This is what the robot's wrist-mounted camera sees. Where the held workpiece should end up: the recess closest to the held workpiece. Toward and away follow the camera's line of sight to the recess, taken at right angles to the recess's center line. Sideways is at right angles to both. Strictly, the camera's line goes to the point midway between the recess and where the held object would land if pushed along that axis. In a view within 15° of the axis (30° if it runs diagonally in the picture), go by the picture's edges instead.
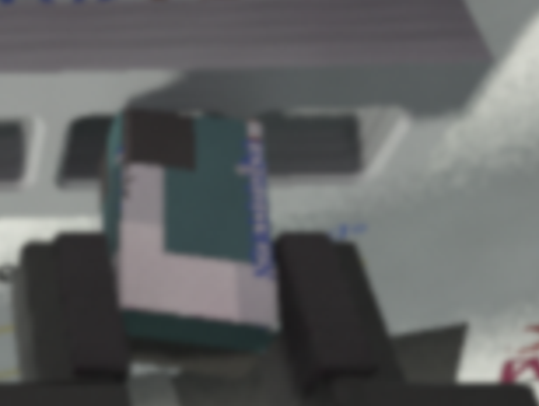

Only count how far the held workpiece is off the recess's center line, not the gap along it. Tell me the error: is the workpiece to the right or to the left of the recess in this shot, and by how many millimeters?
To the right, 6.2 millimeters
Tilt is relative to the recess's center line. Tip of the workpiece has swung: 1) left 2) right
2
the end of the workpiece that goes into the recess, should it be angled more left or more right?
left
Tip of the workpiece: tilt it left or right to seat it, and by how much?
Left by 8.6°
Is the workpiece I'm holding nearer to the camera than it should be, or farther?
It's nearer than it should be.
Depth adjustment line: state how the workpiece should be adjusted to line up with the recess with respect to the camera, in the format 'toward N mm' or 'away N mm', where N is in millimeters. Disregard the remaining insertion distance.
away 3.2 mm
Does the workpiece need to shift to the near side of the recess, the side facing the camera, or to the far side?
far
